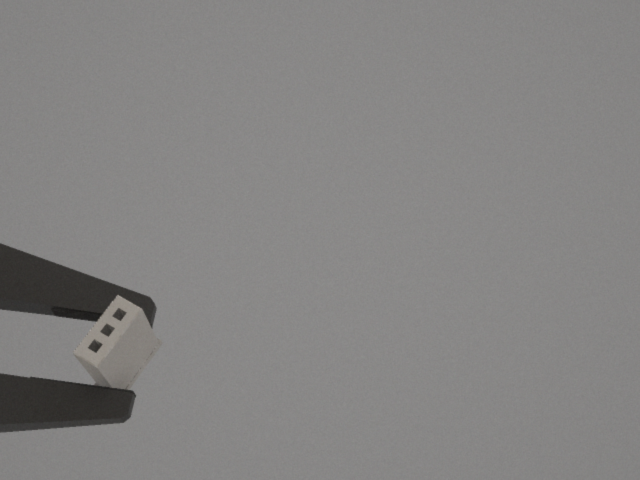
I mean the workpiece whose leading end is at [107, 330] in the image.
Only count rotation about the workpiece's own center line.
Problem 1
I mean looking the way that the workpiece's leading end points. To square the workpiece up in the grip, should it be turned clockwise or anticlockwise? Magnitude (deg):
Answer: 23° clockwise

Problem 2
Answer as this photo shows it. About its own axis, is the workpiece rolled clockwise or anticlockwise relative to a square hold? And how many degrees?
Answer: 23° clockwise

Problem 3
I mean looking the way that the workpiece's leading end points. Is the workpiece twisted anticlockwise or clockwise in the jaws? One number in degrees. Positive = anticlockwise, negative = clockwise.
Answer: 23

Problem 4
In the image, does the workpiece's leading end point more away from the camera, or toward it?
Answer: Toward
